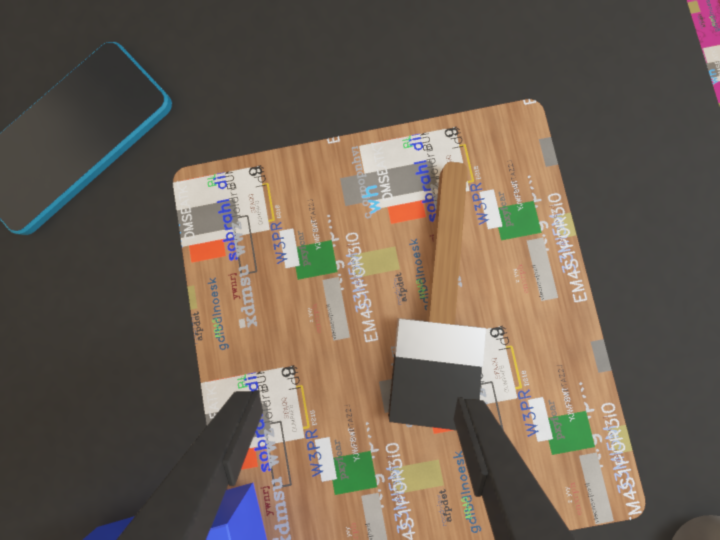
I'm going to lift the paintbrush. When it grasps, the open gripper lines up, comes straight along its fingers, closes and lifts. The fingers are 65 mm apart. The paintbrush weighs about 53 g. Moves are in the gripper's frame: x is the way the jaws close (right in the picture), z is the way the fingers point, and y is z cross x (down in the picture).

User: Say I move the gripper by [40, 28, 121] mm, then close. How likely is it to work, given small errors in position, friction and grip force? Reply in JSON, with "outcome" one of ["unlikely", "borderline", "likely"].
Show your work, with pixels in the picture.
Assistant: Open fingertips: [375, 296] and [465, 299]
Their height above the table: 9 mm
Way in: clear.
The fingers overlap it by 6 mm from their tips.
Width at the pads: 18 mm
Once gripped, the pads press on it head-on.
Weight: about 53 g
Center of mass: [440, 324]
The pads can hold that.
Answer: {"outcome": "likely"}

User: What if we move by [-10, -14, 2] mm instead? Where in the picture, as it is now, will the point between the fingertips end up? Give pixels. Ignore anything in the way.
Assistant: [327, 366]

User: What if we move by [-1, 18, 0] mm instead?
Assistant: [354, 440]
